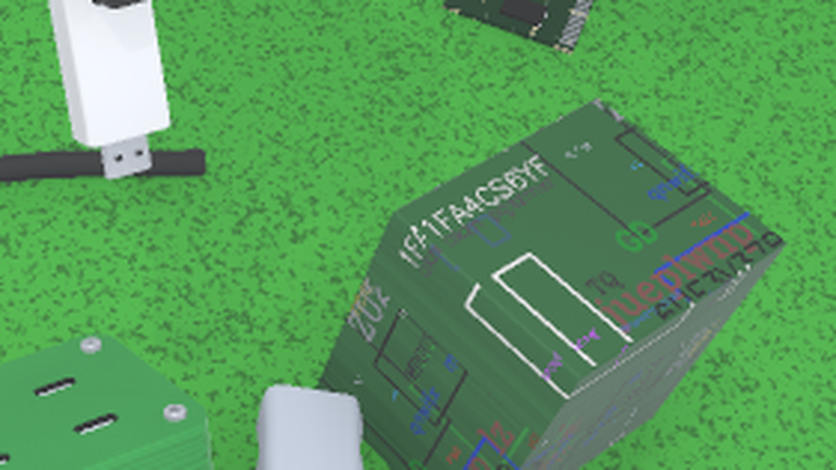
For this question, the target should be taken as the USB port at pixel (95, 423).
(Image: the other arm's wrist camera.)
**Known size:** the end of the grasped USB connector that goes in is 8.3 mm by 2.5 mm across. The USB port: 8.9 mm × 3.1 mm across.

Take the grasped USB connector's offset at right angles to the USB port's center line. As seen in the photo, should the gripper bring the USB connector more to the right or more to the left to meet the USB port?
It should bring it more to the left.
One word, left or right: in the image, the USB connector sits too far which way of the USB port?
right
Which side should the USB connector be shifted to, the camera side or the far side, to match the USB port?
The camera side, 4.8 mm.
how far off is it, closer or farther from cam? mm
farther, 4.8 mm
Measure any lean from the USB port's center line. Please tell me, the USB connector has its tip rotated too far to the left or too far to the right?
Too far to the right.
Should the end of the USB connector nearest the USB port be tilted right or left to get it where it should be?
left
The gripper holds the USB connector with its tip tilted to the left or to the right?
The tip is tilted to the right.
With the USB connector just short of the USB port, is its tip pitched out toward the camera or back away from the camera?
Out toward the camera
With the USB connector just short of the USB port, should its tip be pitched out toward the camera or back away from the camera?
Back away from the camera
